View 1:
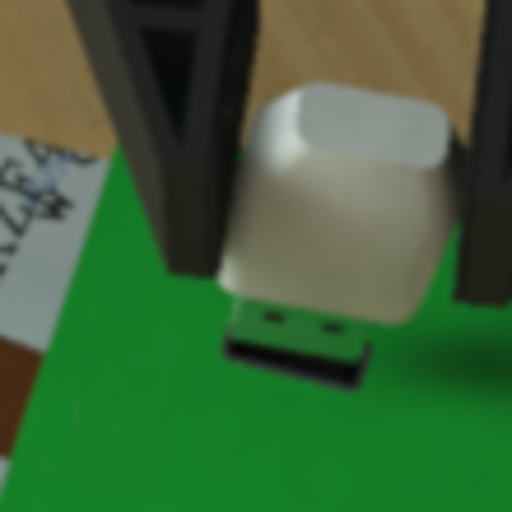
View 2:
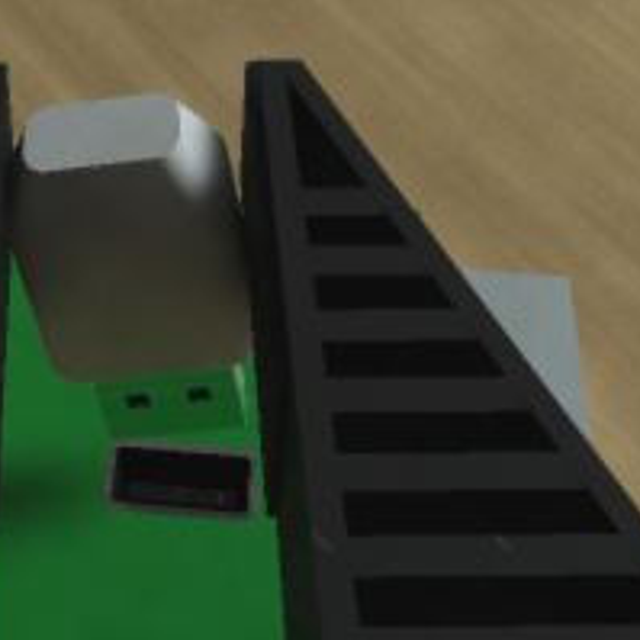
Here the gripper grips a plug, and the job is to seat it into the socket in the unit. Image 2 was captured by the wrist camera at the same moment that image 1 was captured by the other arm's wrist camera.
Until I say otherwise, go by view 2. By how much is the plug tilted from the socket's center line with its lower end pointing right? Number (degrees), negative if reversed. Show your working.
Lower end at (178, 410)
30 mm back along its center line: (117, 188)
If it were straight, that would be at (153, 197)
The difference has a component of 35.2 px left
At about 12.68 px/mm, that's 35.2 / 12.68 = 2.8 mm
Its upper end leans asin(2.8 / 30) = 5° that way, so its lower end points right
Final answer: 5
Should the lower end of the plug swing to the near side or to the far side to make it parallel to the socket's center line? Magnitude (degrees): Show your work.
If it were straight, the plug would be seen about 29° from end-on
It's seen about 32° from end-on
Its upper end leans 32 - 29 = 3° to the far side, so its lower end points to the near side
Final answer: far side, 3 degrees
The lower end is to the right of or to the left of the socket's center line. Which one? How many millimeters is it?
right, 0.5 mm
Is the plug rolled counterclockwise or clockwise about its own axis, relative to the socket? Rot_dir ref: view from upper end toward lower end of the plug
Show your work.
Across its lower end, its midline runs from (112, 417) to (246, 402)
Matched to the socket, that would run from (112, 408) to (246, 411)
So it's rolled about 7° counterclockwise
Final answer: counterclockwise
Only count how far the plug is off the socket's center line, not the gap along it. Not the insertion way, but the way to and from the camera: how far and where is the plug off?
2.0 mm too far from the camera
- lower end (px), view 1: (296, 328)
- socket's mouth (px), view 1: (296, 349)
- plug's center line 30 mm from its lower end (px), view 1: (356, 166)
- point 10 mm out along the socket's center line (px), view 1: (305, 295)
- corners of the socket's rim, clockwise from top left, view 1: (239, 311), (366, 344), (354, 387), (226, 354)
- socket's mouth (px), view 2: (181, 479)
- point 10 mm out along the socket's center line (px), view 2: (173, 417)
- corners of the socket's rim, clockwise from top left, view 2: (117, 445), (251, 457), (248, 514), (110, 501)
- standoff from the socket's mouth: 7.4 mm
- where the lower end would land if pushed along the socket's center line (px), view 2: (184, 455)
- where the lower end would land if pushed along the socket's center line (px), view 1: (290, 367)
